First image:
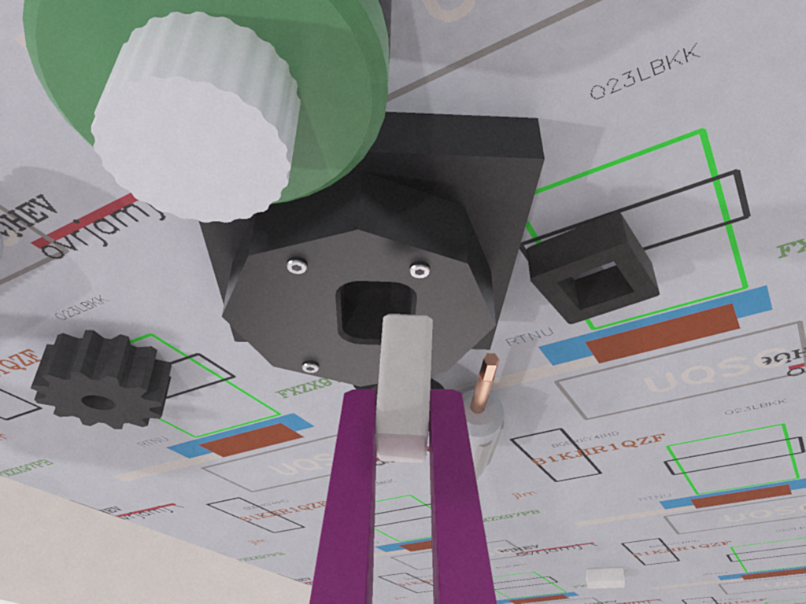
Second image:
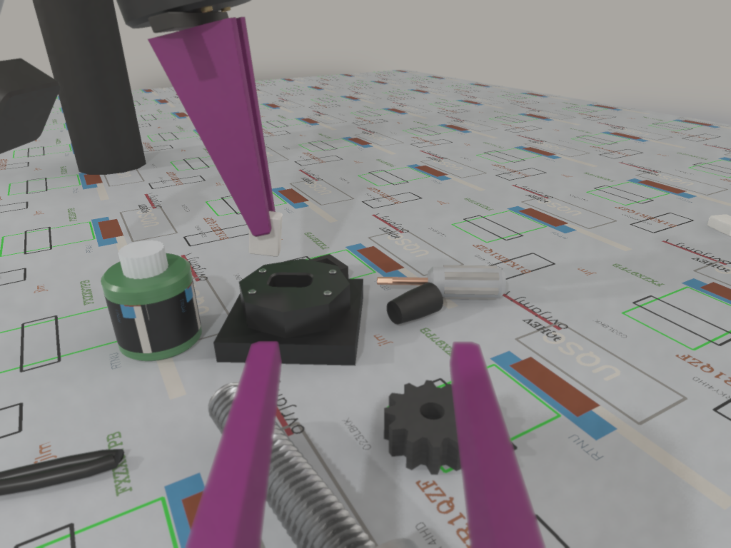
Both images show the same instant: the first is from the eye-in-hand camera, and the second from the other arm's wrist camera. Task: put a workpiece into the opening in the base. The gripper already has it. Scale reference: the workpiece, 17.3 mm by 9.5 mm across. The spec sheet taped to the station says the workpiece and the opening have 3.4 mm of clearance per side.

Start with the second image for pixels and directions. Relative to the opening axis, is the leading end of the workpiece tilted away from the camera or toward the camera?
away

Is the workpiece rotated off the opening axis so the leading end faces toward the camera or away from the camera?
away

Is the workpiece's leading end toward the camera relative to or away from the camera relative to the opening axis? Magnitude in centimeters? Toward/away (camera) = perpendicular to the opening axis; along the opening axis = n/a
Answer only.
away, 1.03 cm

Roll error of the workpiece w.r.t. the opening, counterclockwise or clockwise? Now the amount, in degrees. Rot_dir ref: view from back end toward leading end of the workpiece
counterclockwise, 2.6 degrees

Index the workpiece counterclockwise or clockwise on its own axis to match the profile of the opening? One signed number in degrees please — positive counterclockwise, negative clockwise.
-2.6

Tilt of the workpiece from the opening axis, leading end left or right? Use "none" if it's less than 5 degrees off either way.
left

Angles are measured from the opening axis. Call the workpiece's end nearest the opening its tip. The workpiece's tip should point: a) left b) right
b
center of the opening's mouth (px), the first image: (375, 315)
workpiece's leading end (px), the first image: (408, 332)
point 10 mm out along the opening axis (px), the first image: (374, 352)
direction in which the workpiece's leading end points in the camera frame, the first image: [0.06, -0.88, 0.46]
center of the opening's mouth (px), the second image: (290, 279)
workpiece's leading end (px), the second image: (264, 251)
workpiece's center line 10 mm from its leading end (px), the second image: (265, 236)
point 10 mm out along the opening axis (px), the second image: (289, 264)
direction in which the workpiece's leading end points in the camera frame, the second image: [-0.13, 0.86, 0.50]
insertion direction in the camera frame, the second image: [0.01, 0.89, 0.46]
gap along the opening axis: 1.44 cm
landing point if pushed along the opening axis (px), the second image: (267, 273)
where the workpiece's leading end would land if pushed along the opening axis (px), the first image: (408, 276)

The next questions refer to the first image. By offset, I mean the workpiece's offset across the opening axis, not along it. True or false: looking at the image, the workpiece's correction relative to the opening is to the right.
False
